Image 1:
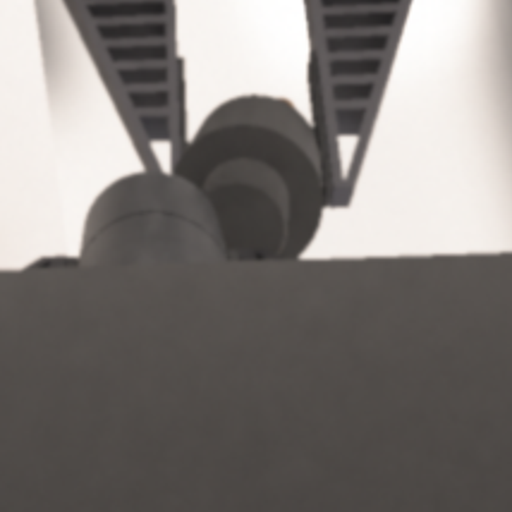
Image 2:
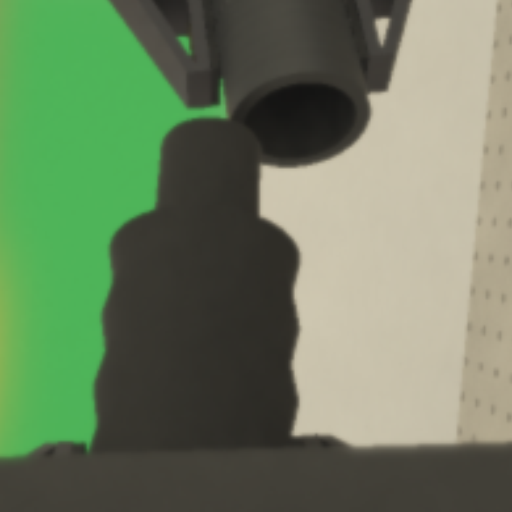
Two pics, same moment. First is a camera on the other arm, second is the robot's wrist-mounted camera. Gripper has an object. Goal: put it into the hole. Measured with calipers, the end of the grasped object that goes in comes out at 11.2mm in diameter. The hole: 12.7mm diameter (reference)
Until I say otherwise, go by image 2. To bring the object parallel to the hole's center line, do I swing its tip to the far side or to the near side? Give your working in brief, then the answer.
If it were straight, the object would be seen about 49° from end-on
It's seen about 53° from end-on
Its rear end leans 53 - 49 = 4° to the far side, so its tip points to the near side
So: Far side

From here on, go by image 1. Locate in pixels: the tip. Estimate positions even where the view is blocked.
(238, 228)

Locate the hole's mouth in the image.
(151, 237)

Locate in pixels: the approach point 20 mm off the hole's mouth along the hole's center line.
(148, 189)

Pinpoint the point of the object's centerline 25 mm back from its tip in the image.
(248, 184)

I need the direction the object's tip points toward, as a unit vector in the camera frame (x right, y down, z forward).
[-0.23, 0.09, -0.97]

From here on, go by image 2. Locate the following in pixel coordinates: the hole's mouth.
(299, 122)

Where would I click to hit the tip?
(211, 146)

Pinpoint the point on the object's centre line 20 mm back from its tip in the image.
(201, 301)

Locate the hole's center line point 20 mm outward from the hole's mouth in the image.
(328, 265)

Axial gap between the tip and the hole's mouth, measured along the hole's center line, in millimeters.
2.4 mm

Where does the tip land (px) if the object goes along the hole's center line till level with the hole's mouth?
(208, 130)

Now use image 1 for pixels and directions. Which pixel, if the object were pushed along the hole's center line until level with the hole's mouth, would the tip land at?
(240, 234)

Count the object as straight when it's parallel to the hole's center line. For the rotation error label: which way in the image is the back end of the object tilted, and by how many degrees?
Right, 8°
